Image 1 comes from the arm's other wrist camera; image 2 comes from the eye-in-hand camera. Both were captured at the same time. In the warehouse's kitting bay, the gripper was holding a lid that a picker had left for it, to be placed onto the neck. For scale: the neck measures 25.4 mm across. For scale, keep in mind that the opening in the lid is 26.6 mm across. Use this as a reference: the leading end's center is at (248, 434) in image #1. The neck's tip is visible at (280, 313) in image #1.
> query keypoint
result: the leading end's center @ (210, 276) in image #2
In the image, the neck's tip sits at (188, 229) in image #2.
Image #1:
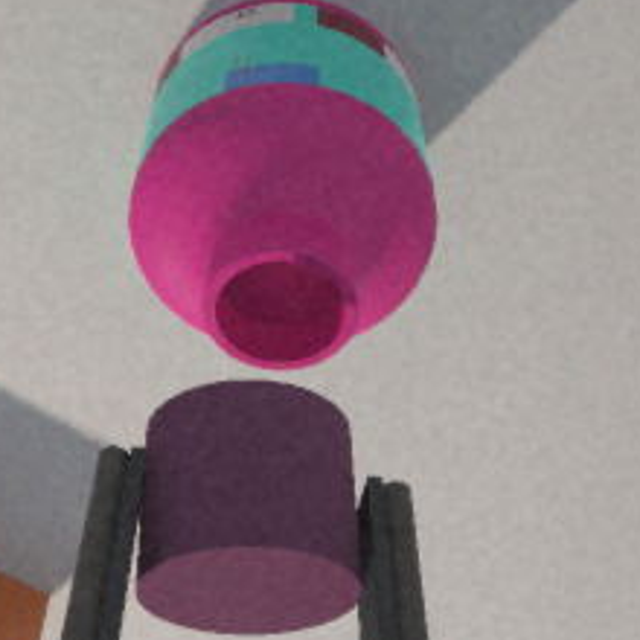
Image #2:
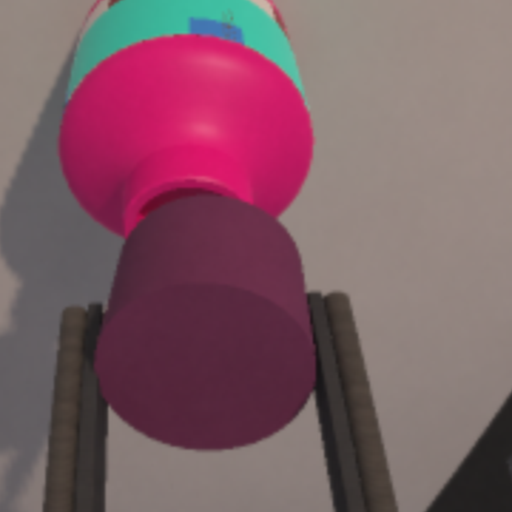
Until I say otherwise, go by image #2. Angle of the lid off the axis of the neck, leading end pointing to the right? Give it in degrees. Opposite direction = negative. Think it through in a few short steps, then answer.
Leading end at (210, 276)
20 mm back along its center line: (205, 353)
If it were straight, that would be at (217, 375)
The difference has a component of 10.0 px to the left
At about 6.99 px/mm, that's 10.0 / 6.99 = 1.4 mm
Its tail end leans asin(1.4 / 20) = 4° that way, so its leading end points to the right
Answer: 4

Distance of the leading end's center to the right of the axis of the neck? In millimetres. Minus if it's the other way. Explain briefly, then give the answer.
Leading end at (210, 276), neck at (188, 229)
Gap along the axis ≈ 19.9 mm
Pushed straight on, it lands at (205, 197)
Its miss has a component of 17.8 px to the right
Scale that way ≈ 5.37 px/mm
Offset = 17.8 / 5.37 = 3.3 mm
Answer: 3.3

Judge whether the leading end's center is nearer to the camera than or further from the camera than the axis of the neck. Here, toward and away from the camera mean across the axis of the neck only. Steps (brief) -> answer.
Image #2: leading end at (210, 276), neck at (188, 229)
Image #1: leading end at (248, 434), neck at (280, 313)
Let g be the gap along the axis, d the offset away from image #2's camera, and s the offset to the right in image #2
s ≈ 3.3 mm
In image #2 it looks 7.9 mm out along the axis: 0.68 g + 0.73 d - 0.01 s = 7.9
In image #1 it looks 18.0 mm out along the axis: 0.63 g - 0.77 d - 0.12 s = 18.0
Solving: g = 19.9 mm, d = -7.6 mm
Answer: nearer

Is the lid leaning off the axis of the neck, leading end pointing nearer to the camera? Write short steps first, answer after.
Leading end at (210, 276)
20 mm back along its center line: (205, 353)
If it were straight, that would be at (217, 375)
The difference has a component of 19.5 px nearer to the camera
At about 4.15 px/mm, that's 19.5 / 4.15 = 4.7 mm
Its tail end leans asin(4.7 / 20) = 14° that way, so its leading end points further from the camera
Answer: no
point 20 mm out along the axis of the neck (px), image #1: (278, 400)
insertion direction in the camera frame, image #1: [0.04, -0.61, 0.79]
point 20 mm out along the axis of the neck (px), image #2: (192, 309)
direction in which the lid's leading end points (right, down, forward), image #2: [-0.01, -0.41, 0.91]
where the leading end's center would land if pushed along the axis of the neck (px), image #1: (252, 347)
